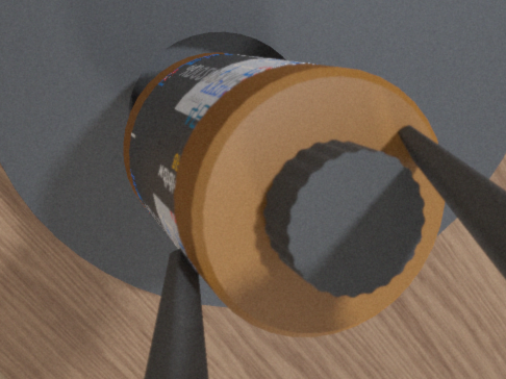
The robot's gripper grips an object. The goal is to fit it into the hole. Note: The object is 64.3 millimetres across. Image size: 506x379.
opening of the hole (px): [216, 120]
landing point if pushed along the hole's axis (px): [208, 124]
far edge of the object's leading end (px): [230, 222]
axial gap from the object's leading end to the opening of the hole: 19 mm
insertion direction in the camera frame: [0.03, -0.37, 0.93]
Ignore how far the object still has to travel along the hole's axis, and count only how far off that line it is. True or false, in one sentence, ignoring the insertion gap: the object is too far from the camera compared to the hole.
True, it is too far from the camera.
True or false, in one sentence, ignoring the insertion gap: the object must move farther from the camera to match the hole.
False, it must not move farther from the camera.
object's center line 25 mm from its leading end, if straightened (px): [217, 175]
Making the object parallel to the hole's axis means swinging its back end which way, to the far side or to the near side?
far side
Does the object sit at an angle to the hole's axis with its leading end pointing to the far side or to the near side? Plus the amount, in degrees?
9.0° to the far side
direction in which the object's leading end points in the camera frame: [-0.23, -0.16, 0.96]
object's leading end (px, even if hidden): [211, 144]
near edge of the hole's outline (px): [201, 33]
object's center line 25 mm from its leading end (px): [238, 158]
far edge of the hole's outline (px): [231, 197]
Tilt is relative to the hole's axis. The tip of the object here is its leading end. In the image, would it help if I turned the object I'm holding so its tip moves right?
Yes
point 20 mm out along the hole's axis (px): [221, 140]
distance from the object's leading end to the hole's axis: 4 mm
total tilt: 19.4°
